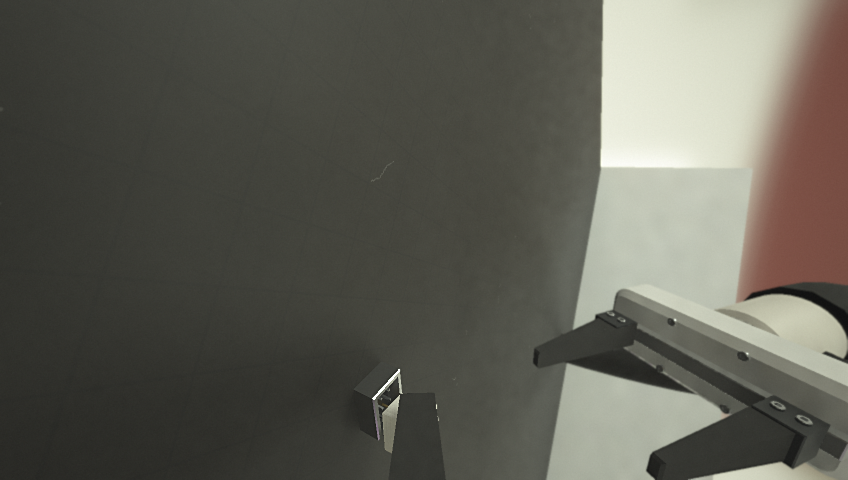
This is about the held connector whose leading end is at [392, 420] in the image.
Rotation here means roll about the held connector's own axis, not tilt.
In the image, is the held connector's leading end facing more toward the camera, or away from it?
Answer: away
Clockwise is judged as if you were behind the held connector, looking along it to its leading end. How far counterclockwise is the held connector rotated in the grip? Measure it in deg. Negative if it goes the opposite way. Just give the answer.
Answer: -7
